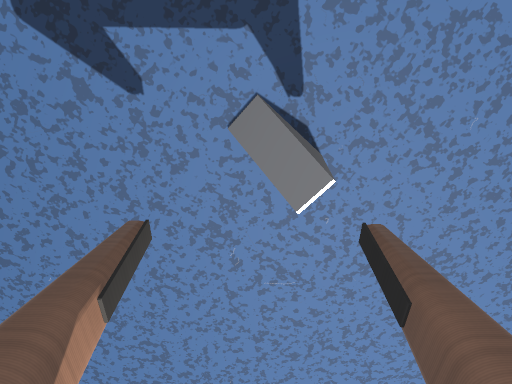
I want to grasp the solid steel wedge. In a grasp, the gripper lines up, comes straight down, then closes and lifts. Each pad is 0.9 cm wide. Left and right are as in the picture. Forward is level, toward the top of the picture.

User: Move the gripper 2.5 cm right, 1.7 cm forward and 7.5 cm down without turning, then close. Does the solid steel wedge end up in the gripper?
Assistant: No
